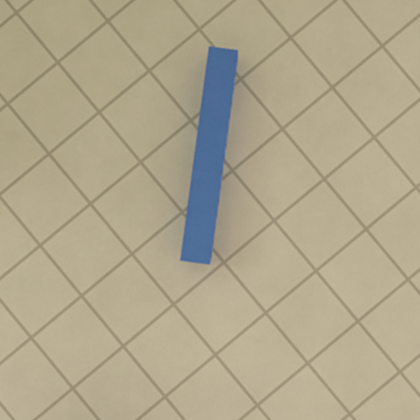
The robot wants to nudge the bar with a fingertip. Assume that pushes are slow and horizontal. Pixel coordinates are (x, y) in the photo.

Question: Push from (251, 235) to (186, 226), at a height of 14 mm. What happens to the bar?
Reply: It slides, and turns clockwise by about 20° (seen from above).
